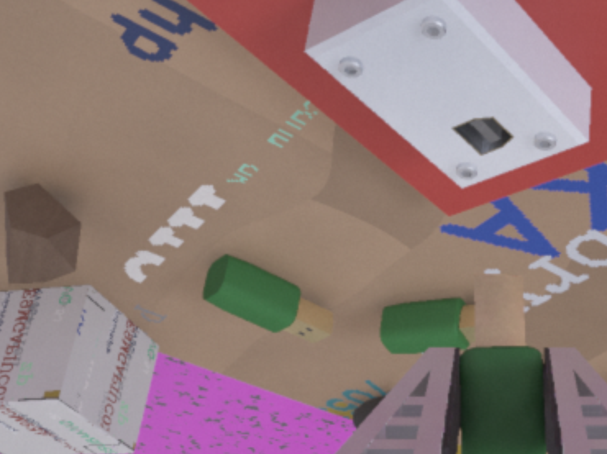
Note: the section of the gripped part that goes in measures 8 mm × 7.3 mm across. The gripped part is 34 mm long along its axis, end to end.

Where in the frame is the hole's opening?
(484, 134)
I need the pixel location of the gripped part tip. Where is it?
(498, 283)
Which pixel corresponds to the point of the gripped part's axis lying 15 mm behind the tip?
(501, 377)
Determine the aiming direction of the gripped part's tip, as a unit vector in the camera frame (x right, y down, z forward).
[-0.03, -0.95, 0.30]
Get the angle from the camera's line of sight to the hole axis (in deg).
52
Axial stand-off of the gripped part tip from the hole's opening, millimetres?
36.6 mm
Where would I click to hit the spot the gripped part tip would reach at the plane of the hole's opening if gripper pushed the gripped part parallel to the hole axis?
(514, 95)
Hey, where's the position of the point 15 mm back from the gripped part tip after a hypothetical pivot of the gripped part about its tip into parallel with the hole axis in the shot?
(490, 371)
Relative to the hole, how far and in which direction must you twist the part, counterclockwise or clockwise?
Twist it 35° counterclockwise.
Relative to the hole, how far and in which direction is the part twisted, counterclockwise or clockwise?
It's twisted 35° clockwise.
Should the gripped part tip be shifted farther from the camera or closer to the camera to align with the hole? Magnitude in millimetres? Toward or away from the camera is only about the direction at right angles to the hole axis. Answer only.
11.0 mm farther
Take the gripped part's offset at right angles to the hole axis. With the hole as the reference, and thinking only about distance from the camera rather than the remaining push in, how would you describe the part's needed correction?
Further from the camera
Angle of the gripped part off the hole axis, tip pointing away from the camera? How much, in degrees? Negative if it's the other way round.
-8
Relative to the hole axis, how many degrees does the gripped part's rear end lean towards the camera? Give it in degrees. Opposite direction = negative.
-8
